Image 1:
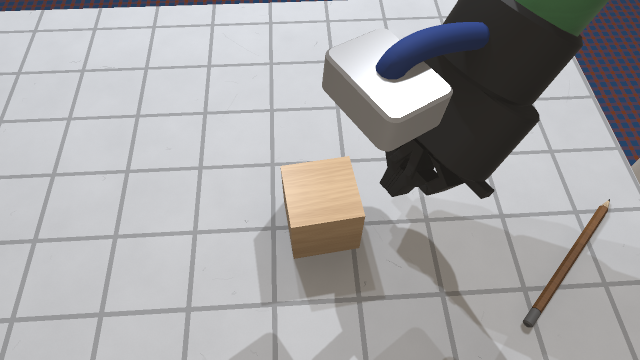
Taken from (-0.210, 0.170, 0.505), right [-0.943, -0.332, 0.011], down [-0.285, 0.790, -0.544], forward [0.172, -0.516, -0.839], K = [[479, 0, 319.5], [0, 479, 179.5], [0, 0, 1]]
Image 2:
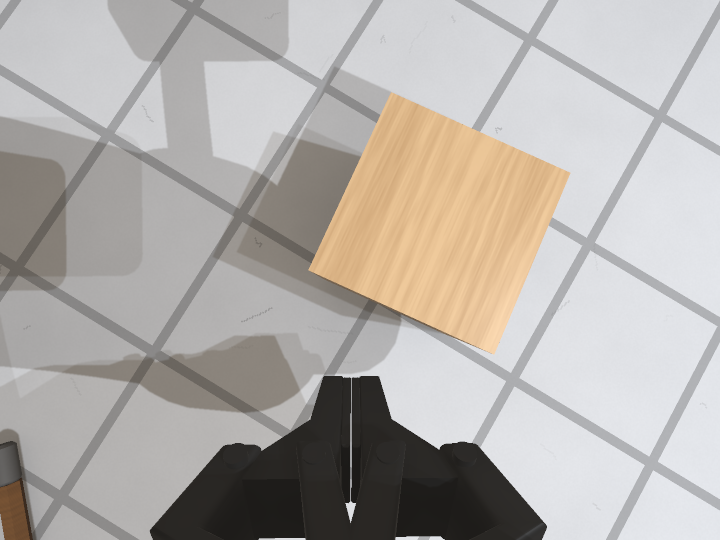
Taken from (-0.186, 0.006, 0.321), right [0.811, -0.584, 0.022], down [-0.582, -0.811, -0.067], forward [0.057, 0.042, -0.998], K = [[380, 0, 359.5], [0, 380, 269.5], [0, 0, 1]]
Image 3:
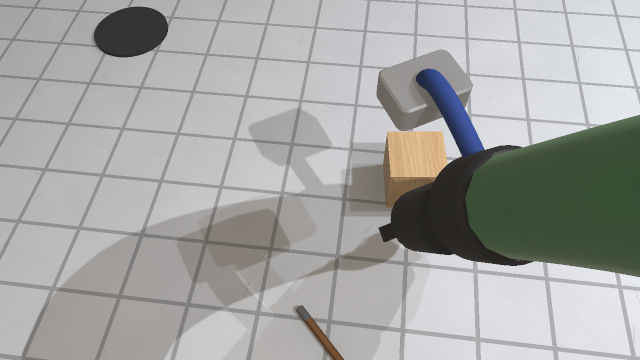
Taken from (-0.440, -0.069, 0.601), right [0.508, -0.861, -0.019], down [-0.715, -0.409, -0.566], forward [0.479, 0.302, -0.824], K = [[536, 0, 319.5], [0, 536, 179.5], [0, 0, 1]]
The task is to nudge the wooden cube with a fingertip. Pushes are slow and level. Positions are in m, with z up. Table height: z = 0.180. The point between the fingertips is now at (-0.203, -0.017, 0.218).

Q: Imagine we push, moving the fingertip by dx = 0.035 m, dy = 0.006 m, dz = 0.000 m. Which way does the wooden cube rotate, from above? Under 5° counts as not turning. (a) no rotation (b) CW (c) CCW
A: c

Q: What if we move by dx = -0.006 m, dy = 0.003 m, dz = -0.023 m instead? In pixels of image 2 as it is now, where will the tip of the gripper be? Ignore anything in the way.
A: (332, 388)

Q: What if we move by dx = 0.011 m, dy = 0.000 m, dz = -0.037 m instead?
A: (376, 356)

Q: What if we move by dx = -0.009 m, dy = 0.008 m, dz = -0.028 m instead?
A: (316, 378)

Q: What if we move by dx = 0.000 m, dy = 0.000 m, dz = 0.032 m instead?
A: (350, 454)
